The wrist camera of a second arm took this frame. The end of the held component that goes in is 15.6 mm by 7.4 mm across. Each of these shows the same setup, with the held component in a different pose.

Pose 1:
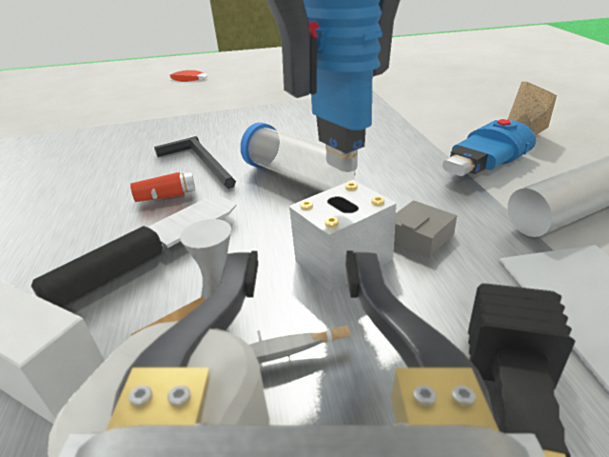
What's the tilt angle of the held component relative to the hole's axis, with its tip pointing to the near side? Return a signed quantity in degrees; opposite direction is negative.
0.0

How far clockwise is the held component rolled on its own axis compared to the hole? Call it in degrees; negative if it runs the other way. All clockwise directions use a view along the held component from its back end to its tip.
0.0

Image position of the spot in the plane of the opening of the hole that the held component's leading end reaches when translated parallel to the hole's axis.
[342, 204]

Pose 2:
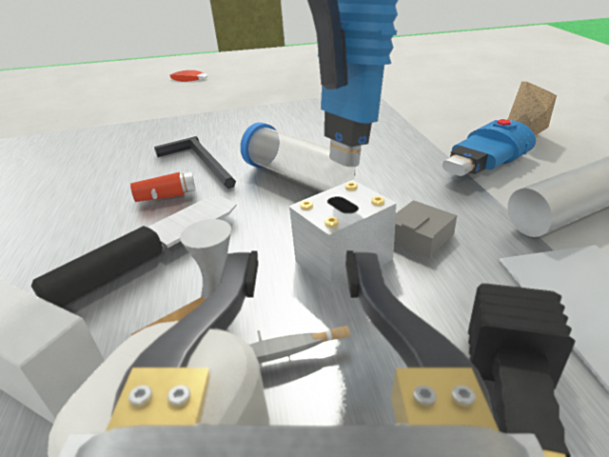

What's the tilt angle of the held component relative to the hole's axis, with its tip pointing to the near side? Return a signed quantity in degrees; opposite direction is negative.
6.9

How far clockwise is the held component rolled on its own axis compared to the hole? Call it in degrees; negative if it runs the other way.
0.3

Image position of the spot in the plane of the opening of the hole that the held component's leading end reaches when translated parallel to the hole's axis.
[344, 197]

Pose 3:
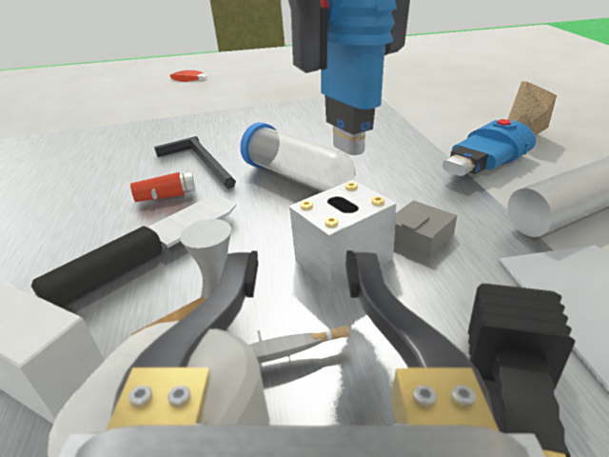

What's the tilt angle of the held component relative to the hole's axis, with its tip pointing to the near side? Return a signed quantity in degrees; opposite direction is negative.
1.5

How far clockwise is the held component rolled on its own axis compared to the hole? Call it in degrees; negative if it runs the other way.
3.7

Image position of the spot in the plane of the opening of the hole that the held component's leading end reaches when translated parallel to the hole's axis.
[349, 207]

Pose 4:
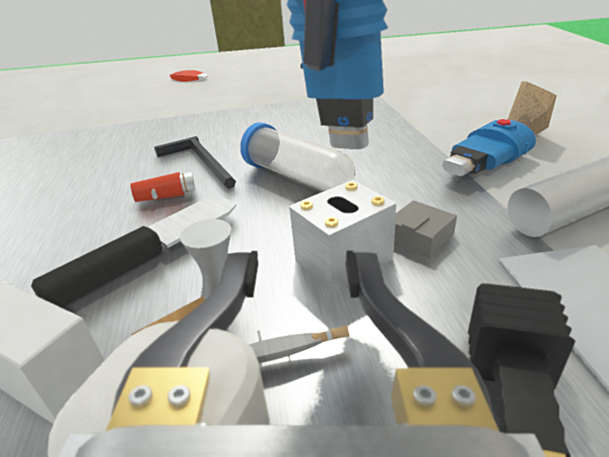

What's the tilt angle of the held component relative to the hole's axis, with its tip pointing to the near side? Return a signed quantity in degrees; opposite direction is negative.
1.3

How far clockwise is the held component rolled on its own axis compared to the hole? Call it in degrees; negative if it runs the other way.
-24.0

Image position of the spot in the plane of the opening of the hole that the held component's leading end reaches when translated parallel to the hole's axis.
[350, 208]

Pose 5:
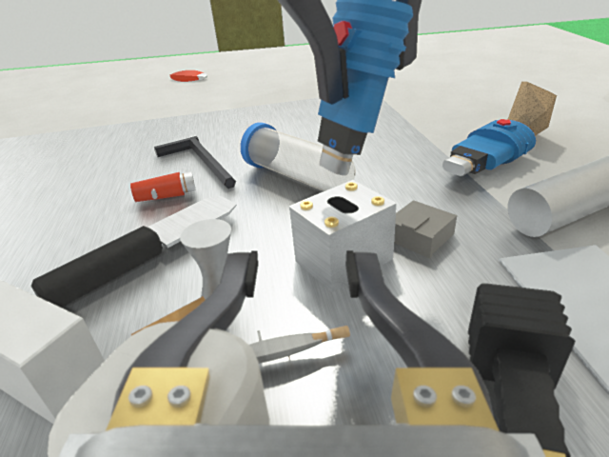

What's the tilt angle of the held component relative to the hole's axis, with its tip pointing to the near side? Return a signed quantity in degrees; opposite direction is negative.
12.1

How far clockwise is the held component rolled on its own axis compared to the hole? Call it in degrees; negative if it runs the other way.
0.0

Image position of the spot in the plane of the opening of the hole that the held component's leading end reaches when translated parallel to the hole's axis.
[334, 200]

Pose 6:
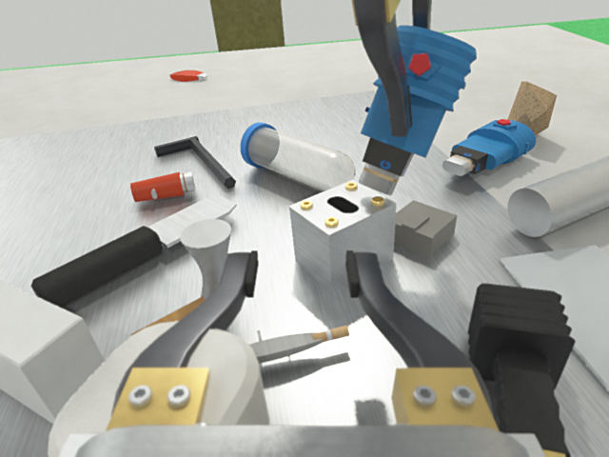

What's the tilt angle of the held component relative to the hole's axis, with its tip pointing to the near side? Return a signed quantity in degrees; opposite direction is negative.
22.0

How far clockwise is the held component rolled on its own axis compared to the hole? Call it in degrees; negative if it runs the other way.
-31.2

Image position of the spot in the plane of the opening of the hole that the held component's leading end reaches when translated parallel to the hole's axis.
[374, 198]

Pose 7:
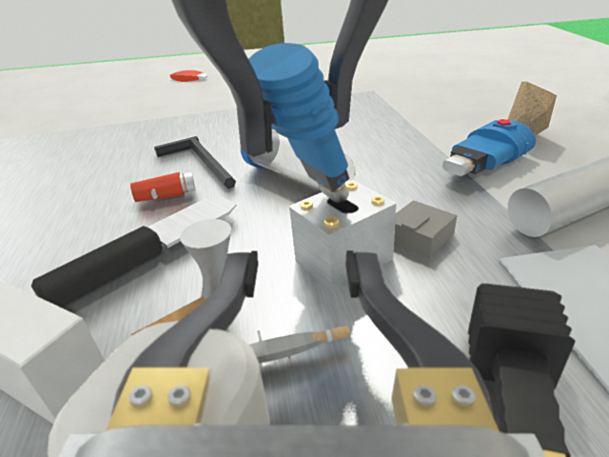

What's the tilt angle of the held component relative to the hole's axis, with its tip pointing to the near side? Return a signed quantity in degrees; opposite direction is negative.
-14.0

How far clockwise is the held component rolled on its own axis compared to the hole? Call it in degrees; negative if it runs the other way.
1.4

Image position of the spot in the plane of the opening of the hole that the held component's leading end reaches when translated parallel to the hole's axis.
[335, 200]

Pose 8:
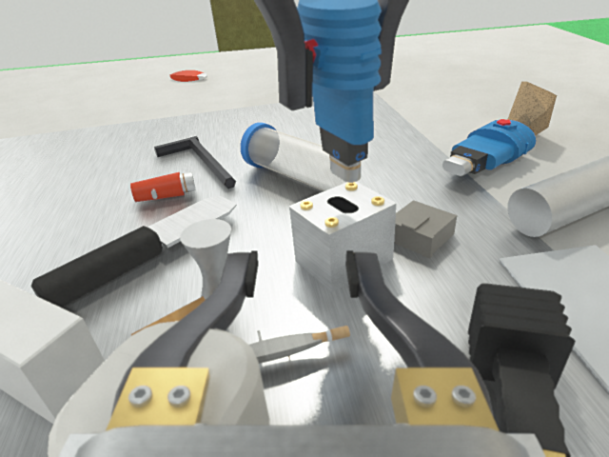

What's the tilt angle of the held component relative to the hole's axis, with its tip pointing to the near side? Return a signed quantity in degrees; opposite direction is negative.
-3.9

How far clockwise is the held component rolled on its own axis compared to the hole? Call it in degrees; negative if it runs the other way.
2.7

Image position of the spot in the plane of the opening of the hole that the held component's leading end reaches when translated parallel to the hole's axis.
[346, 206]
